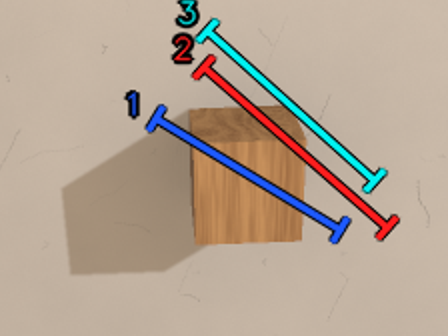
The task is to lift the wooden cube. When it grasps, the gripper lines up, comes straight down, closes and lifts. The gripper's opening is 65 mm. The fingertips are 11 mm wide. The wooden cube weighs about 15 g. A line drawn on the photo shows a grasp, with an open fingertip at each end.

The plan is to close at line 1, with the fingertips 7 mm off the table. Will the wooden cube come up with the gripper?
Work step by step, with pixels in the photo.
Open fingertips: (156, 118) and (340, 230)
Way in: clear.
The fingers overlap it by 22 mm from their tips.
Width at the pads: 37 mm
Once gripped, the pads press on it about 10° from head-on.
Weight: about 15 g
Center of mass: (243, 173), 2 mm horizontally from the middle of where it's gripped
The pads can hold that.
Answer: Yes
